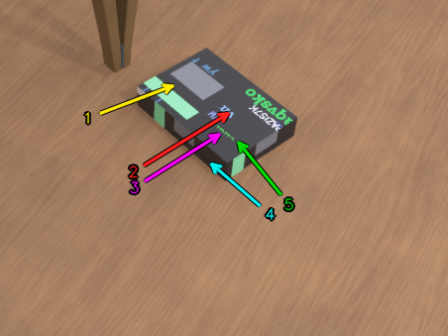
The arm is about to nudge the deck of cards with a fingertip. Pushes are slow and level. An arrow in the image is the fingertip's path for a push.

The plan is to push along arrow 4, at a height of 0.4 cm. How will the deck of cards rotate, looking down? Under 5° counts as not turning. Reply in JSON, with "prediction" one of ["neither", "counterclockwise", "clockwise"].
{"prediction": "clockwise"}
